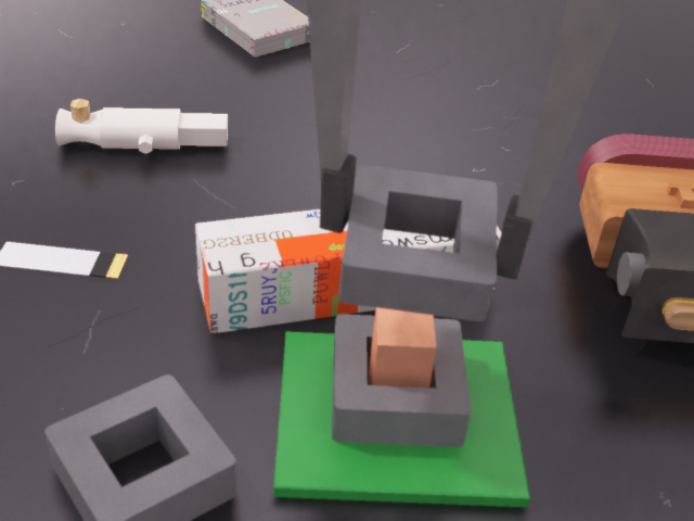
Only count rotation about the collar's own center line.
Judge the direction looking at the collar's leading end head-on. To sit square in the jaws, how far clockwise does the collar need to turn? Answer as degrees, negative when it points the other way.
-11
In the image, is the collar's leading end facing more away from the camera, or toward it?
away
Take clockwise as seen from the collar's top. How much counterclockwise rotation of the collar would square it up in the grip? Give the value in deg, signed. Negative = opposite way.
-11
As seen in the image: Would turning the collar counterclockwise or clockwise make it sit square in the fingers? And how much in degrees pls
clockwise, 11 deg
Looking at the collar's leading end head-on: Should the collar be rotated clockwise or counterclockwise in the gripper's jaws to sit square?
counterclockwise
